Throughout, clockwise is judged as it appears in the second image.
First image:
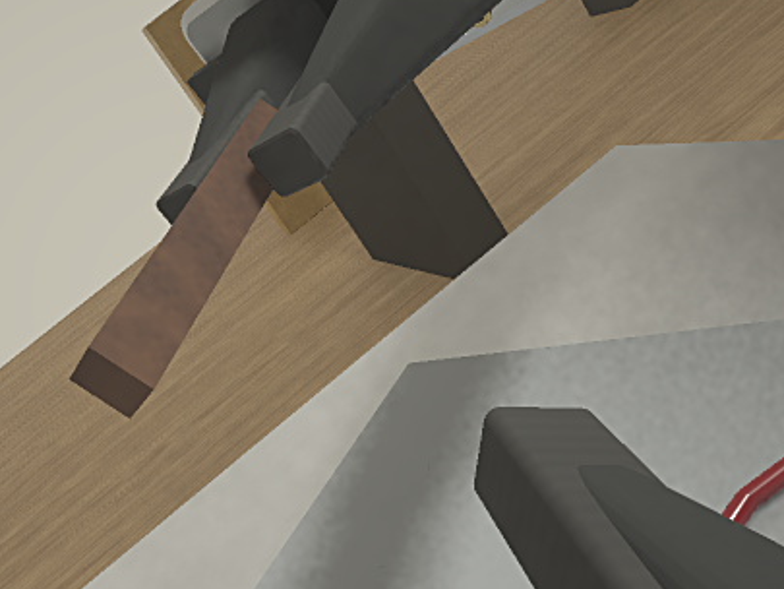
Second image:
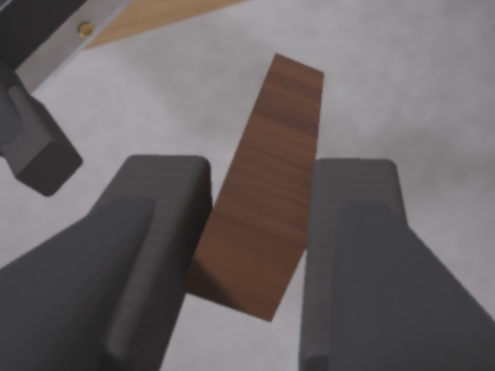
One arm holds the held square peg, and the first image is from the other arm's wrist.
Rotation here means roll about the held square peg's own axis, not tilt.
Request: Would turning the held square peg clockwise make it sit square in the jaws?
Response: no
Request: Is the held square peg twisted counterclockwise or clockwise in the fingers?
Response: clockwise
